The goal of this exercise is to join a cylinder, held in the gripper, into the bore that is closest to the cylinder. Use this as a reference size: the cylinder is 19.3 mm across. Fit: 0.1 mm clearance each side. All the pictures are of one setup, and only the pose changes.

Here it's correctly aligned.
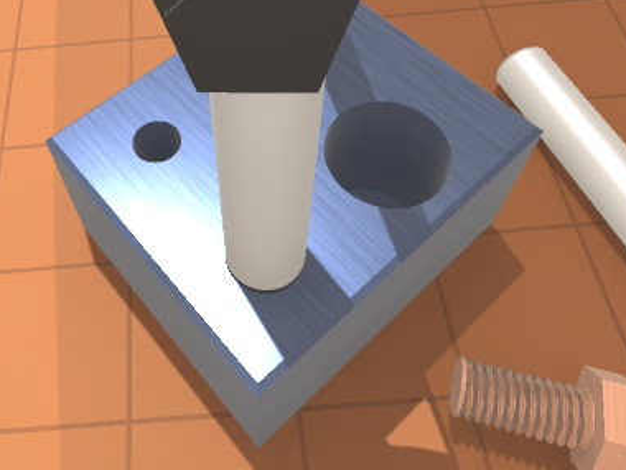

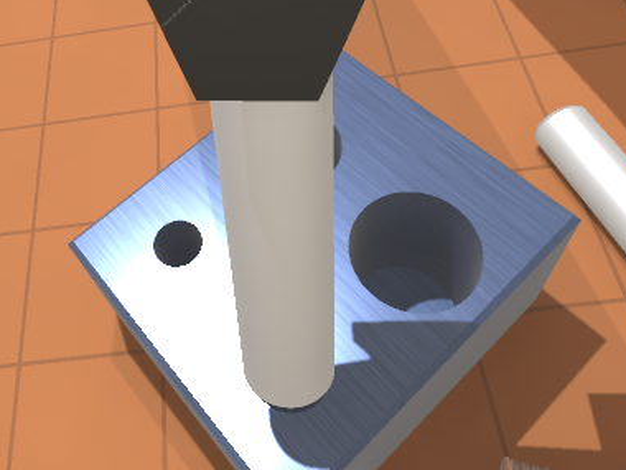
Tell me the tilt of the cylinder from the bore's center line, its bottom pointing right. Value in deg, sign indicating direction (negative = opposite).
-2

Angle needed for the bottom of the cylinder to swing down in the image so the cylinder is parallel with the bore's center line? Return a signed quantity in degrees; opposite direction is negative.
-18

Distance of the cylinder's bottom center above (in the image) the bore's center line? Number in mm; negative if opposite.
-5.2

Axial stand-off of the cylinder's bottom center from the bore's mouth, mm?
17.3 mm

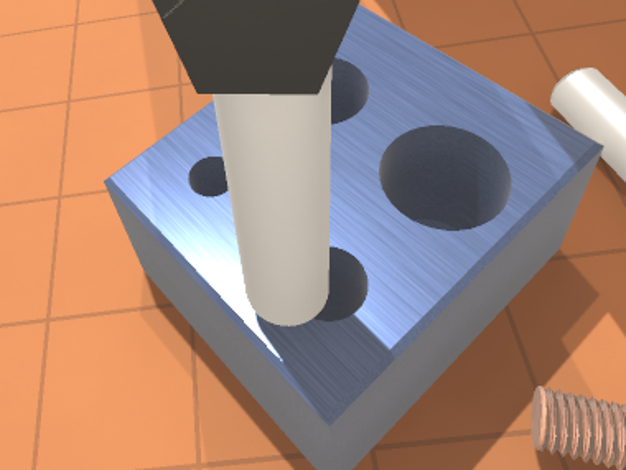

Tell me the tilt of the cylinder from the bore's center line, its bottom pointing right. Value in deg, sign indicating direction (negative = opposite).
-2

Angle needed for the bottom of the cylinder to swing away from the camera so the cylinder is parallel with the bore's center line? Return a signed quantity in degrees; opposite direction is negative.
1

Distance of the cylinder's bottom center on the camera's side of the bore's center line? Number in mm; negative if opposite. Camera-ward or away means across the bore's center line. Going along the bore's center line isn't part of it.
4.2

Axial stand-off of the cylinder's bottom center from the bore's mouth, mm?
6.0 mm

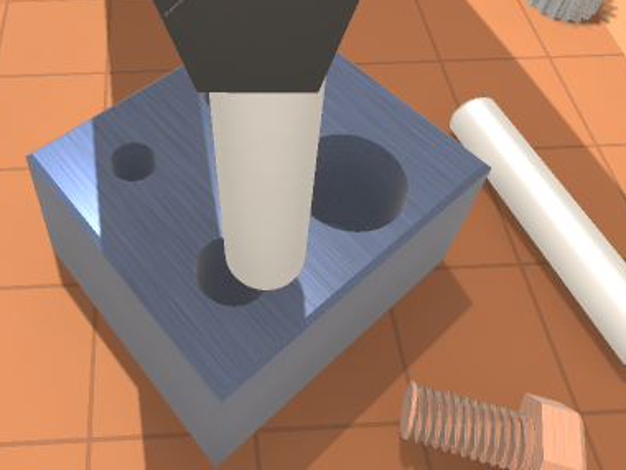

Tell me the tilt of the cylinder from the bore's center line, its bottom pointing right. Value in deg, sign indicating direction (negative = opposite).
4

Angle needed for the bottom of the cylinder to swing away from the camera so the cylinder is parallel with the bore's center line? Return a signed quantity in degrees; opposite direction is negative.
-5

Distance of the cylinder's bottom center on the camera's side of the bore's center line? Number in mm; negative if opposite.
0.7

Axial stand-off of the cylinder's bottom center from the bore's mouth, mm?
11.6 mm
